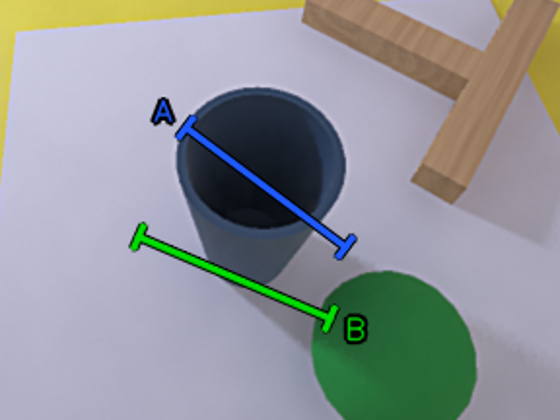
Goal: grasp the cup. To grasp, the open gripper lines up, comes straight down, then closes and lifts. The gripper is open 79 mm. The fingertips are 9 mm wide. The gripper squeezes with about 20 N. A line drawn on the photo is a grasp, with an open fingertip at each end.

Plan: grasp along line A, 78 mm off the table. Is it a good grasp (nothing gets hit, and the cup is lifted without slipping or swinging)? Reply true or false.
true
